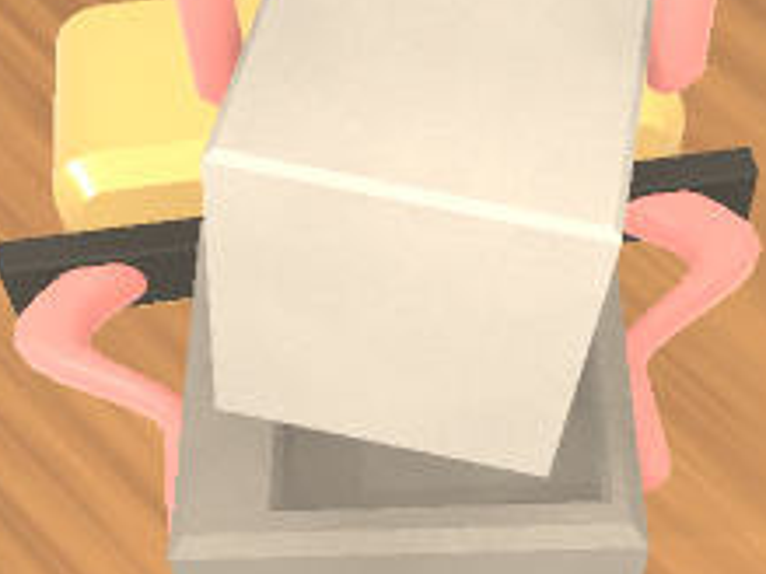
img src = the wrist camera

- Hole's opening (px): [437, 365]
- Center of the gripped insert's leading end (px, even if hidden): [411, 314]
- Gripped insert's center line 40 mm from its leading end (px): [447, 52]
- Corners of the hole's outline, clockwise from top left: [291, 252], [578, 242], [603, 494], [278, 503]
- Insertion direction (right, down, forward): [0.05, 0.57, 0.82]
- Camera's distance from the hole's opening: 17.0 cm
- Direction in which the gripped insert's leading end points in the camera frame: [-0.07, 0.56, 0.82]
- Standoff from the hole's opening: 10 mm
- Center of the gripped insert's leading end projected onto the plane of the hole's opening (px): [415, 364]
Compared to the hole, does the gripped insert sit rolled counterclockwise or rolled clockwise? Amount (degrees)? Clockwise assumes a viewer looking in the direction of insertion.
Clockwise, 11 deg
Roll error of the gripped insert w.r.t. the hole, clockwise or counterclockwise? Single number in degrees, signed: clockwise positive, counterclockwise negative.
11
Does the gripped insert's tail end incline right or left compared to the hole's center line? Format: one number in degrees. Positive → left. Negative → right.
-7
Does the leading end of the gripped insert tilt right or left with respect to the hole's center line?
Left
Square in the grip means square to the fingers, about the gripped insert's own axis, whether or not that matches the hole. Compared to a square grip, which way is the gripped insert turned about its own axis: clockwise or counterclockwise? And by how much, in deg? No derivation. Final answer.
Clockwise, 11 deg
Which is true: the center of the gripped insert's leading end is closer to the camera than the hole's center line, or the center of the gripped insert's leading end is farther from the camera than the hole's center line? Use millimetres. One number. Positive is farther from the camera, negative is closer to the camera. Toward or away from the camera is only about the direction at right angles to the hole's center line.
0
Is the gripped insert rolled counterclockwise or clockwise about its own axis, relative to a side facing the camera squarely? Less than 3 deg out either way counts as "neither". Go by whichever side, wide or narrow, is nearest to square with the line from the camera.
Clockwise
